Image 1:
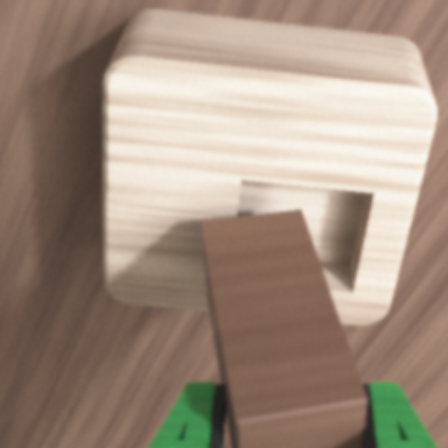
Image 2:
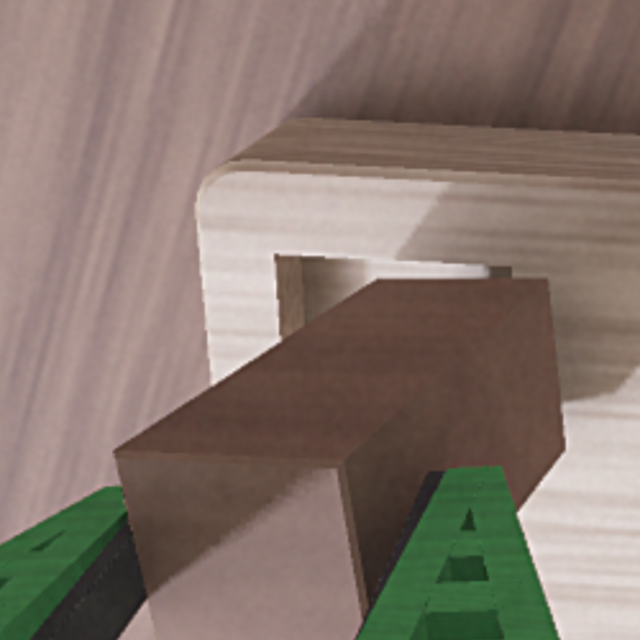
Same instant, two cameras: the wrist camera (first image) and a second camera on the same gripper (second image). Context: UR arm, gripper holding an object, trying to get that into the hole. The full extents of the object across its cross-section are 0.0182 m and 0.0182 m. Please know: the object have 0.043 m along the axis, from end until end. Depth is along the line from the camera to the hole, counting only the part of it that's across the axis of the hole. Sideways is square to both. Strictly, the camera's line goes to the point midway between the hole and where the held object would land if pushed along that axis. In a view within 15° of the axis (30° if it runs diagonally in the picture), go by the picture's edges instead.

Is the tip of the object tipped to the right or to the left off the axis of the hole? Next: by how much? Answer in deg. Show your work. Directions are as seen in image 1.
Tip at (252, 251)
30 mm back along its center line: (284, 379)
If it were straight, that would be at (243, 377)
The difference has a component of 40.1 px to the right
At about 6.5 px/mm, that's 40.1 / 6.5 = 6.2 mm
Its tail end leans asin(6.2 / 30) = 12° that way, so its tip points to the left
Answer: 12 degrees left
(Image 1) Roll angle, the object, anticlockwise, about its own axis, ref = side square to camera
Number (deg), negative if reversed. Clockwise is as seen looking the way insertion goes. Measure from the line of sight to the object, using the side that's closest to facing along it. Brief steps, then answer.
Across its tip, its midline runs from (205, 258) to (298, 245)
Square to the camera, that would run from (206, 263) to (298, 240)
So it's rolled about 9° clockwise
Answer: -9
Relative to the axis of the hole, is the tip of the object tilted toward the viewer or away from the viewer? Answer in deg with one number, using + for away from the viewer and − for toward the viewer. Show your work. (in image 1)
If it were straight, the object would be seen about 40° from end-on
It's seen about 42° from end-on
Its tail end leans 42 - 40 = 2° away from the viewer, so its tip points toward the viewer
Answer: -2
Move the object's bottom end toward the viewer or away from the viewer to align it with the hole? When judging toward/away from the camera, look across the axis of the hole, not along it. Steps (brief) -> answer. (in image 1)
Image 1: tip at (252, 251), hole at (299, 238)
Image 2: tip at (474, 362), hole at (396, 370)
Let g be the gap along the axis, d the offset away from image 1's camera, and s the offset to the right in image 1
s ≈ -8.7 mm
In image 1 it looks 2.4 mm out along the axis: 0.62 g + 0.78 d + 0.04 s = 2.4
In image 2 it looks -4.6 mm out along the axis: 0.45 g - 0.74 d + 0.51 s = -4.6
Solving: g = 2.4 mm, d = 1.7 mm
Answer: toward
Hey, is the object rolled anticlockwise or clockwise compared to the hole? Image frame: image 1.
anticlockwise
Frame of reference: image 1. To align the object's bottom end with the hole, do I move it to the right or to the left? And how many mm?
8.7 mm right
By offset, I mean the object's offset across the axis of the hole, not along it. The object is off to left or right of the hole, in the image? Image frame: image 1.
Left
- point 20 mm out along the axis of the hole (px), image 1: (300, 314)
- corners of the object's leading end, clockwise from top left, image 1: (203, 221), (299, 209), (298, 279), (208, 292)
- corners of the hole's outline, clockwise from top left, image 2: (273, 253), (512, 266), (512, 480), (288, 467)
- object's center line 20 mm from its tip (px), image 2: (387, 442)
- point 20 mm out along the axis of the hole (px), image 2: (345, 457)
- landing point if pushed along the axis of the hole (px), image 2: (478, 354)
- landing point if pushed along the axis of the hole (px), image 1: (253, 244)
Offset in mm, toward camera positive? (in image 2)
5.9 mm
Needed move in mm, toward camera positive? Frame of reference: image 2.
-5.9 mm
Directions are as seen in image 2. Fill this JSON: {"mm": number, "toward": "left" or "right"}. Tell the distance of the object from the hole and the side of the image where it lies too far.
{"mm": 6.6, "toward": "right"}
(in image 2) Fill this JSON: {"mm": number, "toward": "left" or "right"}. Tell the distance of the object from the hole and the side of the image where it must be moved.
{"mm": 6.6, "toward": "left"}
